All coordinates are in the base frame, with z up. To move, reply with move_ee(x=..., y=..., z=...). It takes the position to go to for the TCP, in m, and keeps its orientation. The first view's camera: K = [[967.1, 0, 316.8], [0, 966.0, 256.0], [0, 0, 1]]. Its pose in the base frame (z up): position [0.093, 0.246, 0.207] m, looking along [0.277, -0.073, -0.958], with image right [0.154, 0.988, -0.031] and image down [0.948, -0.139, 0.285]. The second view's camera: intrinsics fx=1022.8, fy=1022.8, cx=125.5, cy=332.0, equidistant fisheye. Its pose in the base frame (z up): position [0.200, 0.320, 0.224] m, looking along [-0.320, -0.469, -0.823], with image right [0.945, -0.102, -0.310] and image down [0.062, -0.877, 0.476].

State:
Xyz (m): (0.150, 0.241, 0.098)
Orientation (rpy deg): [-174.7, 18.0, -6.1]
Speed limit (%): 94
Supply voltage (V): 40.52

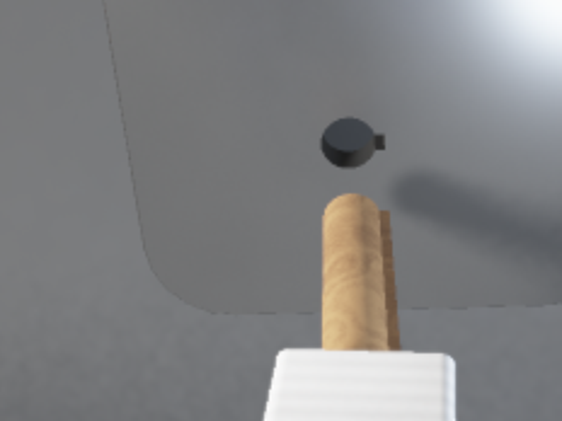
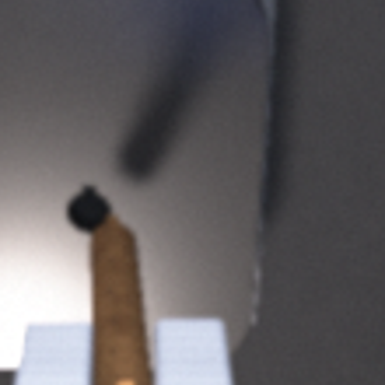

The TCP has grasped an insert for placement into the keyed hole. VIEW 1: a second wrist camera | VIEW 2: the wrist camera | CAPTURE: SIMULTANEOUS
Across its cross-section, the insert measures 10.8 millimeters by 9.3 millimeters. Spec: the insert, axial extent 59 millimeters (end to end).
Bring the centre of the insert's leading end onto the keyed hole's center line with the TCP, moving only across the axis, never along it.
move_ee(x=0.144, y=0.241, z=0.100)
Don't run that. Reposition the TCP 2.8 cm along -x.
move_ee(x=0.122, y=0.241, z=0.098)
